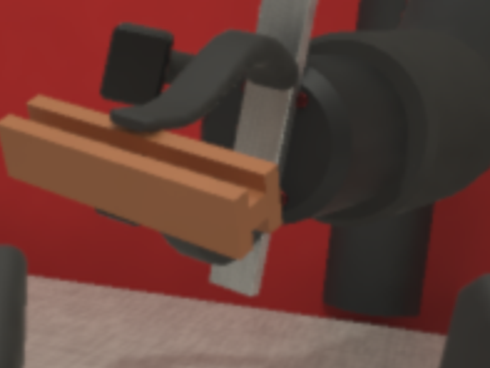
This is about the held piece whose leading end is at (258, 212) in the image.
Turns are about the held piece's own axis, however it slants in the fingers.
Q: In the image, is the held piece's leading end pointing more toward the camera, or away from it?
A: Toward

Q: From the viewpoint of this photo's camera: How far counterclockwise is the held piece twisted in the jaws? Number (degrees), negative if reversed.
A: +25
